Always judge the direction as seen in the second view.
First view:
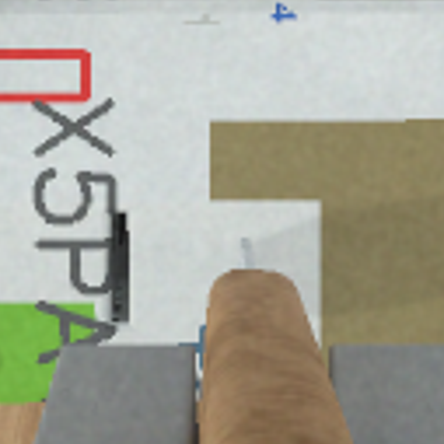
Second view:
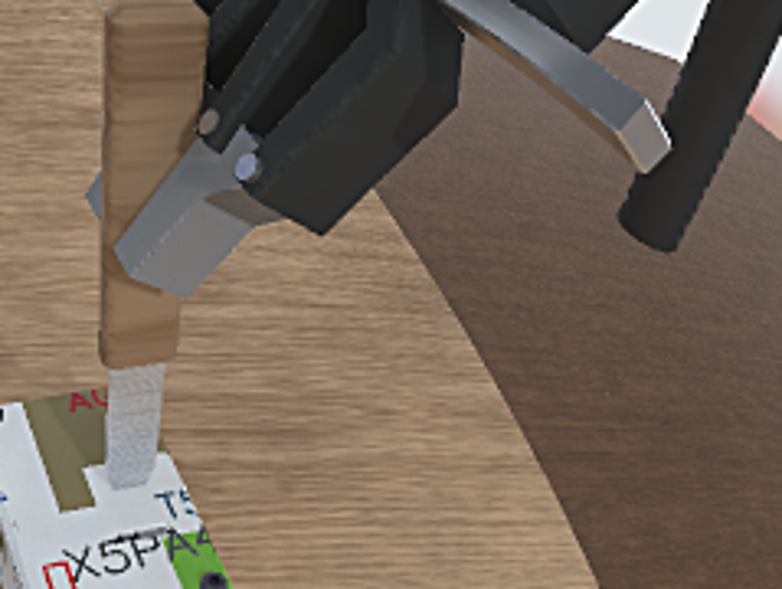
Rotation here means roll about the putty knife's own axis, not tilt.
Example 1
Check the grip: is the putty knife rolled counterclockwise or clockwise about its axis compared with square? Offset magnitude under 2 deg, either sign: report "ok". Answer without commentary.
Clockwise
